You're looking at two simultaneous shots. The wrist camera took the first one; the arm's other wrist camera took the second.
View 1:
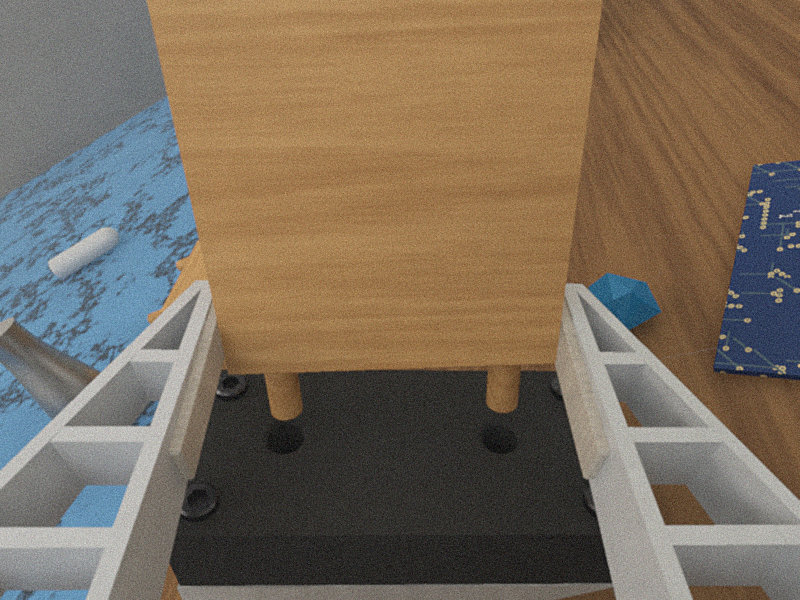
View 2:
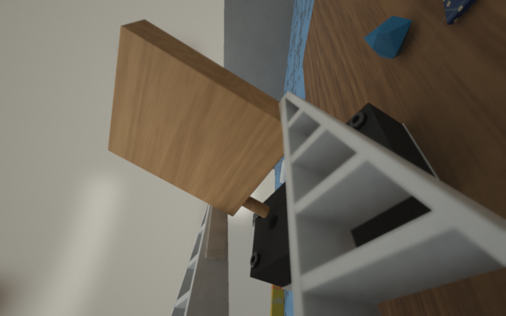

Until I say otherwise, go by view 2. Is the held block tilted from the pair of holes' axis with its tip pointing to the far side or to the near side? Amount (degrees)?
near side, 9°

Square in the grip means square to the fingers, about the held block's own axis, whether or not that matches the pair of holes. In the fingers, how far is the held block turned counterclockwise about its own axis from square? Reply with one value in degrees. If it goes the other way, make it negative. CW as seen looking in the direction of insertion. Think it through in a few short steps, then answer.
Across its tip, its midline runs from [264, 215] to [327, 153]
Square in the fingers, that would run from [264, 215] to [327, 153]
So it's rolled about 0°
=> 0

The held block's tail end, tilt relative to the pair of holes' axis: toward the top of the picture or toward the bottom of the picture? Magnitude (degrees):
up, 5°

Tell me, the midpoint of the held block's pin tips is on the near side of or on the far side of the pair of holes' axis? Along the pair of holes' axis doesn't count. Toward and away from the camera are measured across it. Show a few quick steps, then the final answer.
View 2: tip at [291, 189], pair of holes at [299, 199]
View 1: tip at [394, 408], pair of holes at [393, 436]
Let g be the gap along the axis, d the offset away from view 2's camera, and s the offset downward in view 2
s ≈ -2.4 mm
In view 2 it looks 4.7 mm out along the axis: 0.87 g + 0.5 d + 0.01 s = 4.7
In view 1 it looks 0.1 mm across the axis (right is positive): -0.72 d - 0.69 s = 0.1
Solving: g = 4.2 mm, d = 2.2 mm
=> far side

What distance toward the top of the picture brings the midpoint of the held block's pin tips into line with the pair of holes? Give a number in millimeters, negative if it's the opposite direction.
-2.4
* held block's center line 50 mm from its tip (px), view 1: [382, 139]
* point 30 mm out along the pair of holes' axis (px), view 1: [396, 315]
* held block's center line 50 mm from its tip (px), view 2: [182, 127]
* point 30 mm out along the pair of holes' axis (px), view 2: [234, 169]
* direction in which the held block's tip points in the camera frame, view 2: [0.86, 0.49, 0.12]
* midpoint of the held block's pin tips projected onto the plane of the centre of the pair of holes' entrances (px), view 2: [299, 192]
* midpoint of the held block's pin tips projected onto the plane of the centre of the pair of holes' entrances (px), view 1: [394, 422]

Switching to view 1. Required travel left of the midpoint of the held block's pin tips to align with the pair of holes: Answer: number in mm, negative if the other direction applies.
0.1

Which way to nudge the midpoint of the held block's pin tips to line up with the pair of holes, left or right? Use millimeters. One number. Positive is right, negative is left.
-0.1
